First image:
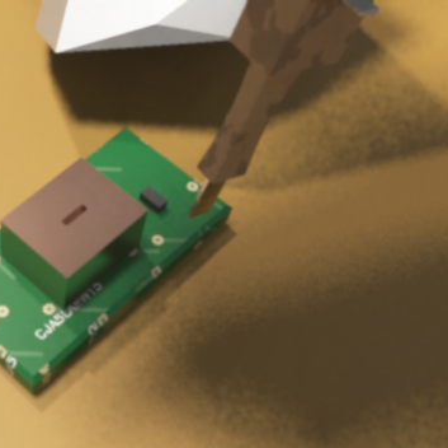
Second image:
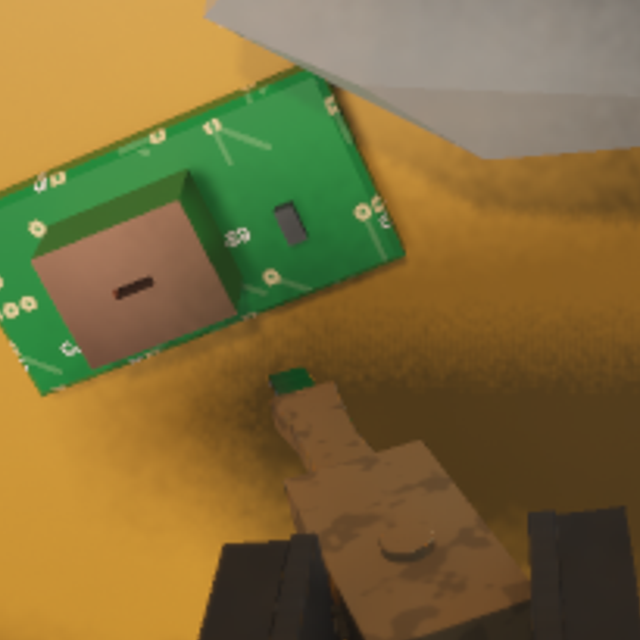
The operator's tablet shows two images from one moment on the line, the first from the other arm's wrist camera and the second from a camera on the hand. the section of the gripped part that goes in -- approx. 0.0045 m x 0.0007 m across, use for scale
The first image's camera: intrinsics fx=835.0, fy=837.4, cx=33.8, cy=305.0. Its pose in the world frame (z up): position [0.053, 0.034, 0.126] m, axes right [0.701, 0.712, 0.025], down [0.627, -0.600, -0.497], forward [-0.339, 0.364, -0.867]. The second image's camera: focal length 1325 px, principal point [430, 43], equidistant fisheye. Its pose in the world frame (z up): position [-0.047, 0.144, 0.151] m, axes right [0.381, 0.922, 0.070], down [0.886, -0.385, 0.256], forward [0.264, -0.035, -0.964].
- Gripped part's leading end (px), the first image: [198, 214]
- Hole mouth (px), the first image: [74, 215]
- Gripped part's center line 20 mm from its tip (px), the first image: [251, 112]
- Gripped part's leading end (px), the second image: [286, 373]
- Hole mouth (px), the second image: [133, 288]
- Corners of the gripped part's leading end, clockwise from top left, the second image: [268, 375], [302, 365], [303, 370], [269, 380]
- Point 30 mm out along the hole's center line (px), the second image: [90, 425]
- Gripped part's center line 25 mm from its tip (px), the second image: [345, 472]
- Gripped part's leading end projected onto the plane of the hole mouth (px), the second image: [287, 358]
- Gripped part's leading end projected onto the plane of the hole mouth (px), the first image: [193, 227]
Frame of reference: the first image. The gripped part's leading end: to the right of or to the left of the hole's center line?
Right
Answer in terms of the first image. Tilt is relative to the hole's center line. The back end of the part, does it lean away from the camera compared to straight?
Yes
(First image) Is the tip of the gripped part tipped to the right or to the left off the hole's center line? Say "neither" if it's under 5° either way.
Left
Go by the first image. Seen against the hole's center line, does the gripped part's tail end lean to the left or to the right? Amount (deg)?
9° right
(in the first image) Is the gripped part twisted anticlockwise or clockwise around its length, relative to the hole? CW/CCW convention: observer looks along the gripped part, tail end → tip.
Clockwise
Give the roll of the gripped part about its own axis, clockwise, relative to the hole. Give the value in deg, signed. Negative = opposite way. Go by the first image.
14
